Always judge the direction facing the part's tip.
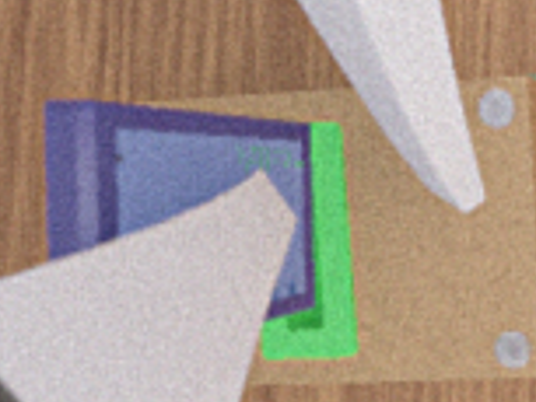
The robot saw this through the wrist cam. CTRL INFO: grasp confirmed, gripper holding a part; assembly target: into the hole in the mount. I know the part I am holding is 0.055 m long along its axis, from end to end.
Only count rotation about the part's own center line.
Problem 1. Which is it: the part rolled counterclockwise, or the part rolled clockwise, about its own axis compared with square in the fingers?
counterclockwise
